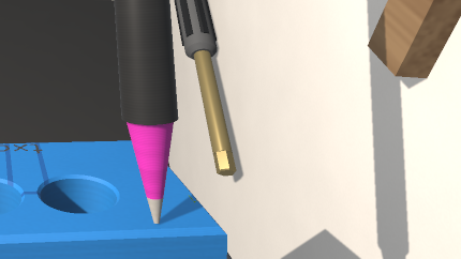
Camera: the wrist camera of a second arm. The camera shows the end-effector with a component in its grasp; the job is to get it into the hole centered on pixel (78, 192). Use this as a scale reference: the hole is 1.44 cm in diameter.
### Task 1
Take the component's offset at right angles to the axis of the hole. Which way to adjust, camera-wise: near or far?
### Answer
Far.
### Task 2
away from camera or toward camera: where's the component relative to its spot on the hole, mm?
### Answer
toward camera, 8.6 mm
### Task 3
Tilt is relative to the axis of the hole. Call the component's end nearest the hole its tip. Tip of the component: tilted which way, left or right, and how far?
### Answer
4.3° to the right
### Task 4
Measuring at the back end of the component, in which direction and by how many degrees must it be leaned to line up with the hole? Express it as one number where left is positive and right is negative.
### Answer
-4.3°
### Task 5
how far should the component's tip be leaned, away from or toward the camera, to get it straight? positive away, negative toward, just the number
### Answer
+4.2°
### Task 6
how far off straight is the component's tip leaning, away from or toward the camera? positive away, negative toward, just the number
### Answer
-4.2°
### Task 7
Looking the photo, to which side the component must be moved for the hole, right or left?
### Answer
Left
